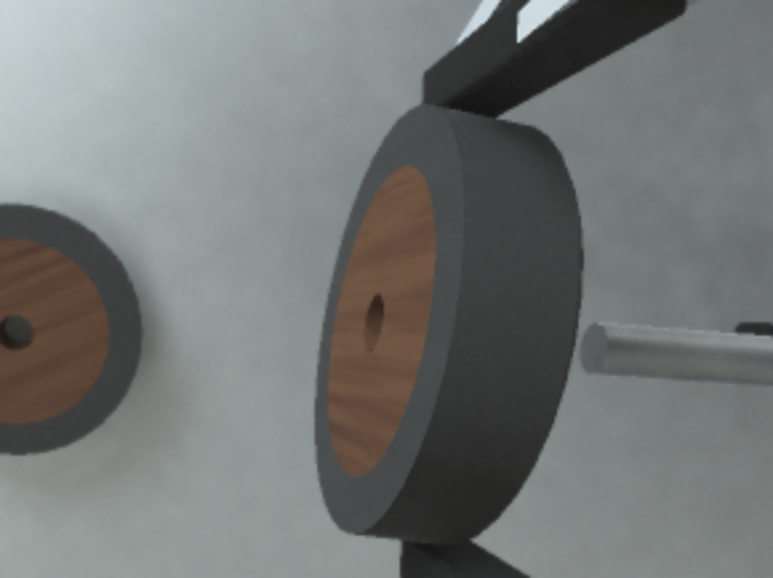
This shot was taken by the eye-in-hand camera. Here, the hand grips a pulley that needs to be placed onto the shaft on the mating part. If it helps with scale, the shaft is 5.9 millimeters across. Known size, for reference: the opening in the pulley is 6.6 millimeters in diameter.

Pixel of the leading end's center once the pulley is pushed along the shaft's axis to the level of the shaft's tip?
[590, 348]

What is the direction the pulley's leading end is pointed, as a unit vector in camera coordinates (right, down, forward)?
[0.98, 0.14, 0.17]

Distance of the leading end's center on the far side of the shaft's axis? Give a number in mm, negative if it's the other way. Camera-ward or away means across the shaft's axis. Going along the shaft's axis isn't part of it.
0.7

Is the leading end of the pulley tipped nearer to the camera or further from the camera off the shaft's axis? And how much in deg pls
0°

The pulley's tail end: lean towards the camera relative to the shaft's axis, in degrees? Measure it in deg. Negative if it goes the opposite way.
0

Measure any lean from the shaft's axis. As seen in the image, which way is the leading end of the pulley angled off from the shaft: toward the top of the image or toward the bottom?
bottom

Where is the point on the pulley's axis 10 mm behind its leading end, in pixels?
[387, 326]

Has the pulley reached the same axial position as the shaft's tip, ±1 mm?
no

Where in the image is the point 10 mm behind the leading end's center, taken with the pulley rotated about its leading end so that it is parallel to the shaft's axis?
[386, 333]

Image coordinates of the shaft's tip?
[593, 348]

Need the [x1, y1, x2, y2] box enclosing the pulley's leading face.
[397, 127, 588, 544]

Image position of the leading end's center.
[472, 339]

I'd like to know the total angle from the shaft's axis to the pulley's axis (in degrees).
5°
